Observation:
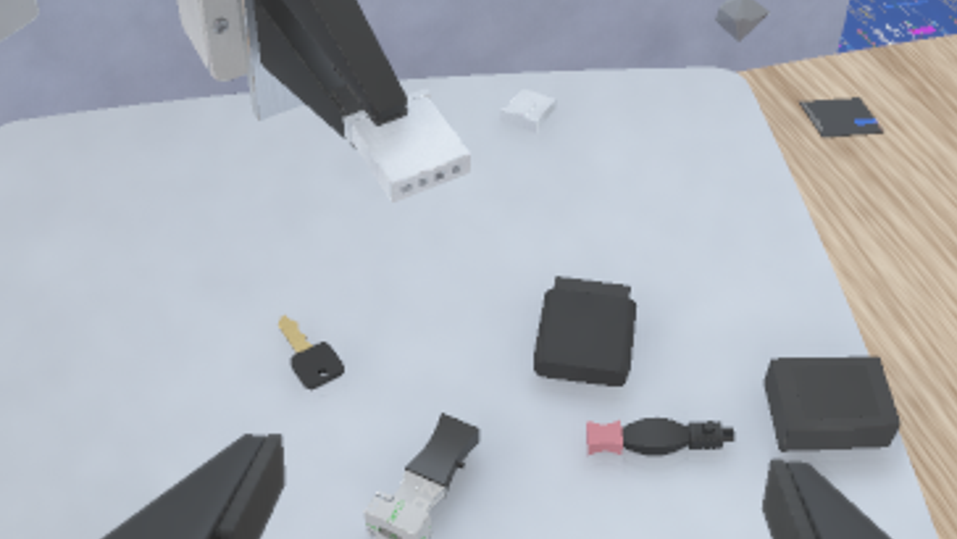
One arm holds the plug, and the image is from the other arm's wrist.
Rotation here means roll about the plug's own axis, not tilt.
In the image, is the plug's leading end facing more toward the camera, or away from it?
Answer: toward

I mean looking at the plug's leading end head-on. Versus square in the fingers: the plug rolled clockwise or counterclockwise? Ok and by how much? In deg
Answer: counterclockwise, 2°

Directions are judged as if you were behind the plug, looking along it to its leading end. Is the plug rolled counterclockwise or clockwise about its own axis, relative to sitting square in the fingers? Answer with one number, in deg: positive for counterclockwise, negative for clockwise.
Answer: -2
